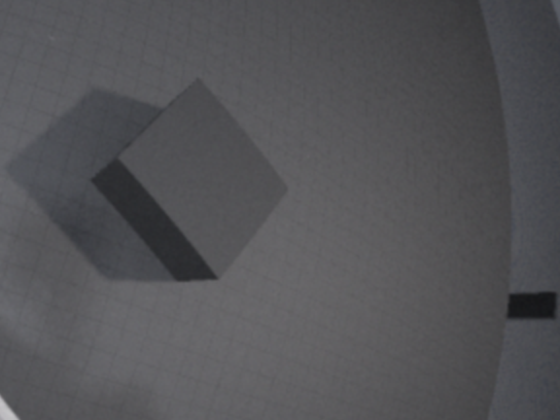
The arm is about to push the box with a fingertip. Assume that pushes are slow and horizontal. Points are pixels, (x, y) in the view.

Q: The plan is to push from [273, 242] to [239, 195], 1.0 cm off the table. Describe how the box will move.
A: It slides, and turns counterclockwise by about 10° (seen from above).
